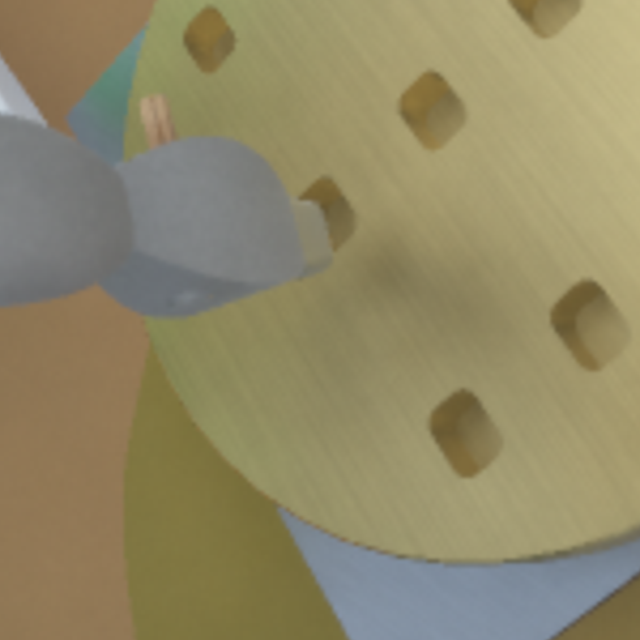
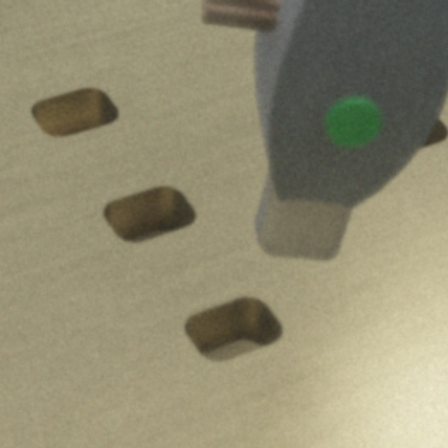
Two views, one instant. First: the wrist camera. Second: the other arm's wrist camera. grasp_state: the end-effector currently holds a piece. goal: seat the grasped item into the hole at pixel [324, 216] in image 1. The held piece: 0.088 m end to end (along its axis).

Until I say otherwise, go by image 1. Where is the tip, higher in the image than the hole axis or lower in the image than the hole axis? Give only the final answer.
Lower

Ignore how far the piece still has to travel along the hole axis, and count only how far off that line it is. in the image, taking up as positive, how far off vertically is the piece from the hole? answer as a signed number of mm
-3.4 mm

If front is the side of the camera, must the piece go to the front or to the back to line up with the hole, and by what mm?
To the back, 5.9 mm.

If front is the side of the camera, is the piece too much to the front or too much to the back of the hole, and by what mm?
Too much to the front, 5.9 mm.

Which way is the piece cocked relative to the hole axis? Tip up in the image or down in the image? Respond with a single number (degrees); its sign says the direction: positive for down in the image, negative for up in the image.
-6

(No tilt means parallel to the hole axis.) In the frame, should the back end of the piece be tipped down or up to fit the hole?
up

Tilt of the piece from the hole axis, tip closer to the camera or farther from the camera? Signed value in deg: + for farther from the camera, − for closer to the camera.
+8

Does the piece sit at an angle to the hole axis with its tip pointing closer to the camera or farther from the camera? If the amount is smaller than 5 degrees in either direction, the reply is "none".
Farther

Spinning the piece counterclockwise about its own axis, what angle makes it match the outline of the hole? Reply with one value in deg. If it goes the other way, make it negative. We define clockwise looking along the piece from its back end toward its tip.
+23
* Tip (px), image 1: [307, 240]
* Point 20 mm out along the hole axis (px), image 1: [223, 181]
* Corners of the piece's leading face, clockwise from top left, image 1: [278, 215], [319, 199], [336, 265], [295, 280]
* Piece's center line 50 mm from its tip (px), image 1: [14, 210]
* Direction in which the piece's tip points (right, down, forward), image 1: [0.52, 0.04, 0.85]
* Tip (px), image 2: [295, 239]
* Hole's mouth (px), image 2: [233, 328]
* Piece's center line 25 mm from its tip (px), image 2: [359, 24]
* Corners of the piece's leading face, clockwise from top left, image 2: [253, 217], [329, 224], [338, 262], [260, 255]
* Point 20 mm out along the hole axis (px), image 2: [243, 182]
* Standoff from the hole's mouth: 9.5 mm
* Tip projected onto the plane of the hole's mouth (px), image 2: [288, 305]
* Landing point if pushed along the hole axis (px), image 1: [352, 254]
